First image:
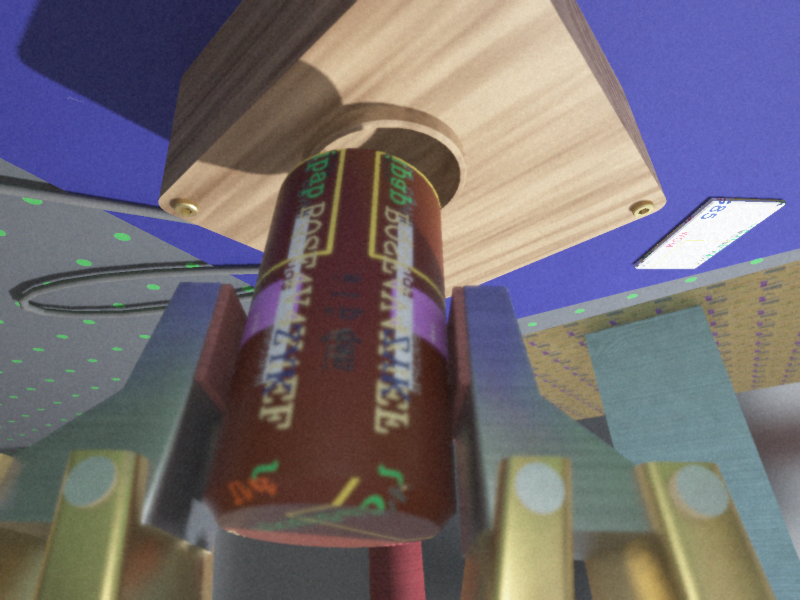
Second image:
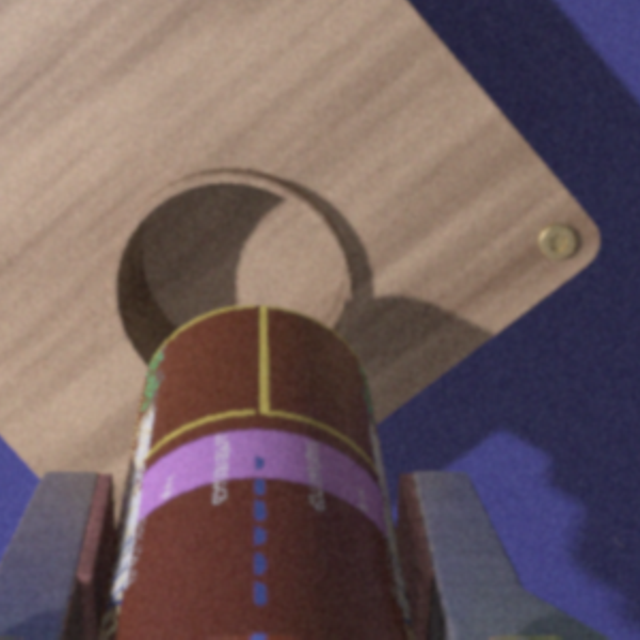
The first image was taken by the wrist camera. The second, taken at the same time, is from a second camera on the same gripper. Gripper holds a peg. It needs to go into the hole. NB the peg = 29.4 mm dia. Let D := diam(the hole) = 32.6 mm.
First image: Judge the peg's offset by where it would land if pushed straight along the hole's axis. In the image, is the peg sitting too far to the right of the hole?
No

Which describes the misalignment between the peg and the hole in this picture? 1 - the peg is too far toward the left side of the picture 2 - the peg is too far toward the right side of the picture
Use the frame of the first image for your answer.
1

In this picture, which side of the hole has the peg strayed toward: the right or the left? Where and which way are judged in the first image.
It has strayed toward the left.

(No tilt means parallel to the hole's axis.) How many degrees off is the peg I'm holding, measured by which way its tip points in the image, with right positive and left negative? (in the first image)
5.0°

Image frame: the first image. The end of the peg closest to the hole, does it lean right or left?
It leans right.

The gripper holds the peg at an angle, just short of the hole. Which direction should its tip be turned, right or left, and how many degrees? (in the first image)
Left, 5.0 degrees

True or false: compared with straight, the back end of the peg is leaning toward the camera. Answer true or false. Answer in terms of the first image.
true

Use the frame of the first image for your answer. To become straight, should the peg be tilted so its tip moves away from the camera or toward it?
It should be tilted so its tip moves toward the camera.

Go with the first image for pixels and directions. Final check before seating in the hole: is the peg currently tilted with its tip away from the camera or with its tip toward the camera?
It is tilted with its tip 10.7° away from the camera.

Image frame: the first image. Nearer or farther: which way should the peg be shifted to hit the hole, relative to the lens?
Farther

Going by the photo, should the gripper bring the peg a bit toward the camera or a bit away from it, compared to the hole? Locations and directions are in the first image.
A bit away from the camera, 9.2 mm.
